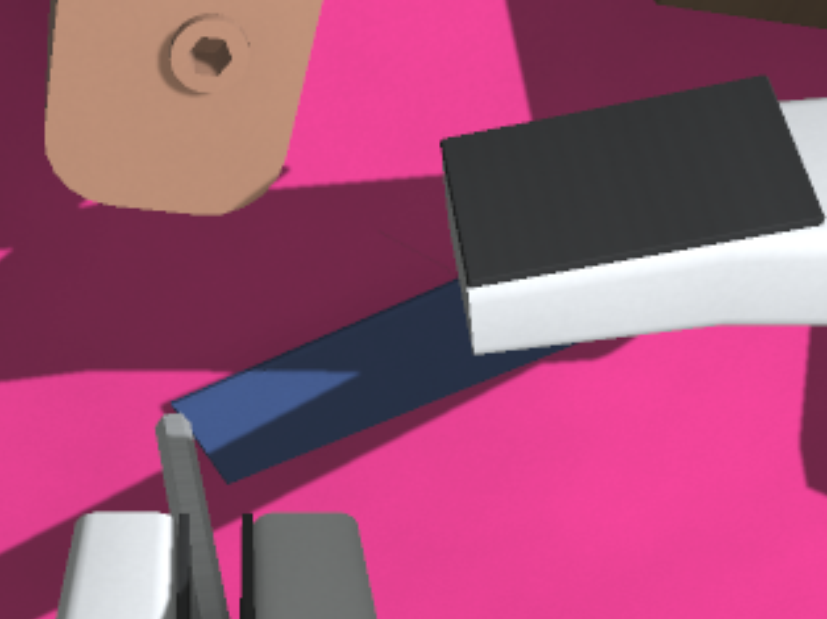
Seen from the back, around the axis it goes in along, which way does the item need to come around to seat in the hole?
Clockwise

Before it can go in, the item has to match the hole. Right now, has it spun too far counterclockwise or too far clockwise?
counterclockwise

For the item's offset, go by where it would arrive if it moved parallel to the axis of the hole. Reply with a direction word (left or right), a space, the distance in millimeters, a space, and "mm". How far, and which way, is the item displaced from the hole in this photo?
left 6.8 mm

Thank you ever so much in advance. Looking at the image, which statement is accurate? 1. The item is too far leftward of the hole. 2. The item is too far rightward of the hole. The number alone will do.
1

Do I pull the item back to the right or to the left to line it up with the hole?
right

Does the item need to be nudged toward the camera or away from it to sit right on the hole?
Toward it

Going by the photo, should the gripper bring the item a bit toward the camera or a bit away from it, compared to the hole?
A bit toward the camera, 32.1 mm.

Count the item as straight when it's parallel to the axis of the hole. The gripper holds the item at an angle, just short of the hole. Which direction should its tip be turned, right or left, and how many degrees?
Right, 5 degrees

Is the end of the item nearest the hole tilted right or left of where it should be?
left
